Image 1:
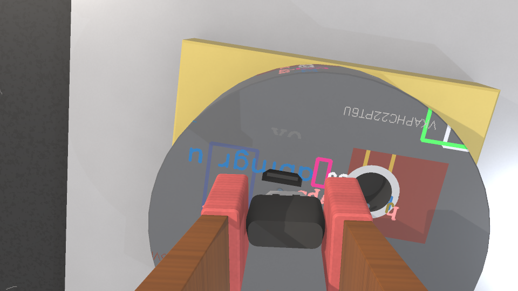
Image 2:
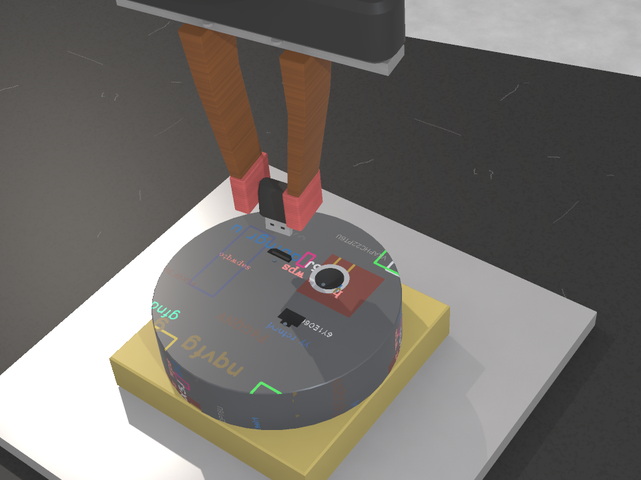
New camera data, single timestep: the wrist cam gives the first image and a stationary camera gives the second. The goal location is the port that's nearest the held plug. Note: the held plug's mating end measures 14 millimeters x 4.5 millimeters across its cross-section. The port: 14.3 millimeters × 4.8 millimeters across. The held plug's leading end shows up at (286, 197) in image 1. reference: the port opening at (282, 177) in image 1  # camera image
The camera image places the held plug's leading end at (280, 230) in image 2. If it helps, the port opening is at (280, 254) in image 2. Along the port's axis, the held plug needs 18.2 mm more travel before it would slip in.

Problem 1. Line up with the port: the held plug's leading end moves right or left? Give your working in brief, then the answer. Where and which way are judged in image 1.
Tip at (286, 197), port at (282, 177)
Gap along the axis ≈ 18.2 mm
Pushed straight in, it lands at (286, 177)
Its miss has a component of 4.2 px right
Scale that way ≈ 2.8 px/mm
Offset = 4.2 / 2.8 = 1.5 mm
Final answer: Left

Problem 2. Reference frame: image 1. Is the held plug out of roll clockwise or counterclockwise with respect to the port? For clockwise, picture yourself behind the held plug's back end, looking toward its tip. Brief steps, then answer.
Across its tip, its midline runs from (263, 196) to (308, 198)
Matched to the port, that would run from (264, 193) to (308, 201)
So it's rolled about 8° counterclockwise
Final answer: Counterclockwise

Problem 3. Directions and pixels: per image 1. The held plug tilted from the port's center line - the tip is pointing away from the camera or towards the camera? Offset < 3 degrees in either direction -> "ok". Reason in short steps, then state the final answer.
If it were straight, the held plug would be seen about 23° from end-on
It's seen about 18° from end-on
Its back end leans 23 - 18 = 5° towards the camera, so its tip points away from the camera
Final answer: Away
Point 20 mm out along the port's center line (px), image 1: (281, 199)
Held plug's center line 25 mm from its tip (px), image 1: (285, 228)
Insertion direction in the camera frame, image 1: [0.08, -0.28, 0.96]
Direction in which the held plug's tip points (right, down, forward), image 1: [0.09, -0.20, 0.98]
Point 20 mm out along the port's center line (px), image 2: (277, 226)
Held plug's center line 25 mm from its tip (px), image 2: (277, 191)
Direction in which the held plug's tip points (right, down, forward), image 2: [0.02, 0.76, 0.65]
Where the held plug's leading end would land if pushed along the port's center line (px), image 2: (283, 255)
